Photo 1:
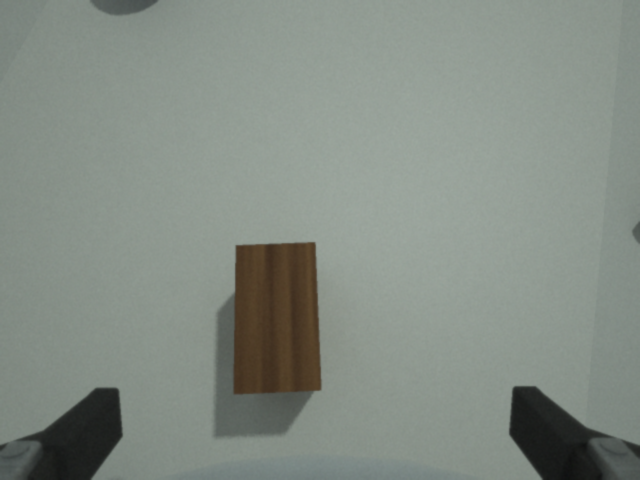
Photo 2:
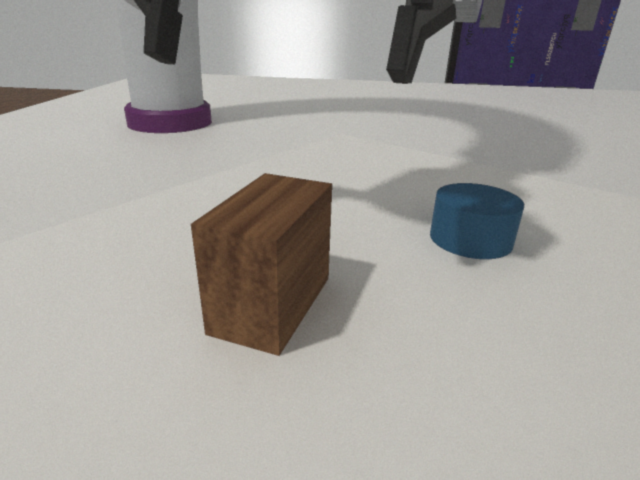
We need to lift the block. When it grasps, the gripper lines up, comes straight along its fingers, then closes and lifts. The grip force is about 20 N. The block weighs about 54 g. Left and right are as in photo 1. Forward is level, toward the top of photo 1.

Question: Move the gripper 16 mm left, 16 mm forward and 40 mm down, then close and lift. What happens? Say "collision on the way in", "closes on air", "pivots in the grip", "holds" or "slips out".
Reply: closes on air
